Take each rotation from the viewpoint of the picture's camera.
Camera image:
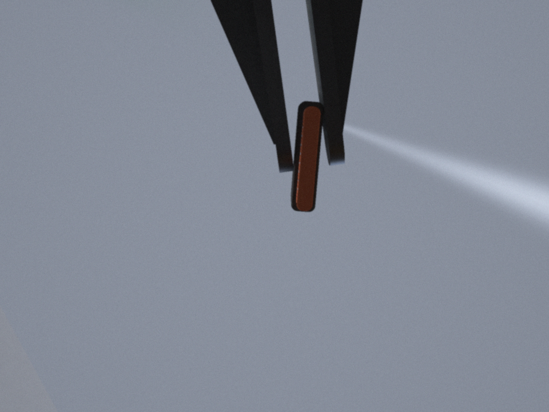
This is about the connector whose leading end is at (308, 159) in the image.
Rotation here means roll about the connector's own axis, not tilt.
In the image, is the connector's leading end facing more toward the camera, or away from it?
toward
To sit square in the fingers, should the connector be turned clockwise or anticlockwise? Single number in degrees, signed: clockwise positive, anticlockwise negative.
-12
